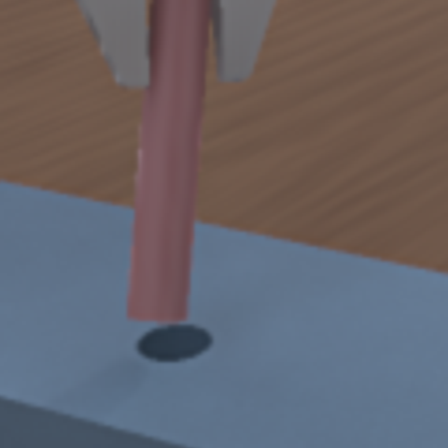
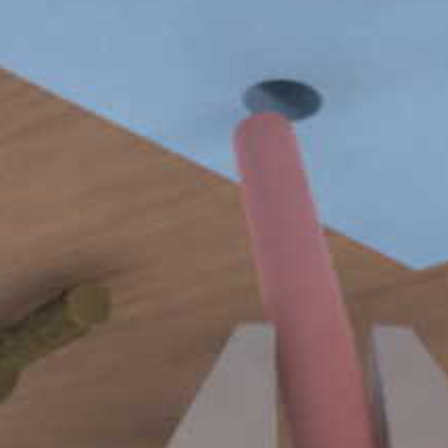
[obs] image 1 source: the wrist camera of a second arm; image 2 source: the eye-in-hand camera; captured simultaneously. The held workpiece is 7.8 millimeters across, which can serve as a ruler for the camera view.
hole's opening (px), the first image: [174, 342]
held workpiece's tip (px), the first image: [156, 318]
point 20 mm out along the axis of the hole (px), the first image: [164, 204]
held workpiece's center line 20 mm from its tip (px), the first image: [168, 164]
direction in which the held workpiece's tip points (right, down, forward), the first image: [-0.07, 1.00, -0.03]
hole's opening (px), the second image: [282, 101]
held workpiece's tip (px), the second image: [263, 137]
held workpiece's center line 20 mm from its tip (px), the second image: [292, 257]
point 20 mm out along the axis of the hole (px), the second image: [275, 253]
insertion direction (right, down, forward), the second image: [0.04, -0.82, 0.57]
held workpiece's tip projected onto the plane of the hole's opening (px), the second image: [265, 105]
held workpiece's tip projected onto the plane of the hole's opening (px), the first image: [159, 349]
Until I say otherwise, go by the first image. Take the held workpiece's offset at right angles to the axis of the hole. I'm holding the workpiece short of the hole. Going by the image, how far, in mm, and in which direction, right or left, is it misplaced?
2 mm, left
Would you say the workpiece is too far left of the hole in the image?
Yes
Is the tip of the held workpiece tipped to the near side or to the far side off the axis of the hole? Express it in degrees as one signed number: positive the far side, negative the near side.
-22
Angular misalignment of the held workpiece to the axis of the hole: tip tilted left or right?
left
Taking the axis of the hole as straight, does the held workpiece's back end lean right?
yes
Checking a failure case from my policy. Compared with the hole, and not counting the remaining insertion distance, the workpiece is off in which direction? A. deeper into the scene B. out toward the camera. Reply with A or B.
B
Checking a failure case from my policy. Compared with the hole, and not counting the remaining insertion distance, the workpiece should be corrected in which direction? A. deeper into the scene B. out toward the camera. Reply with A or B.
A
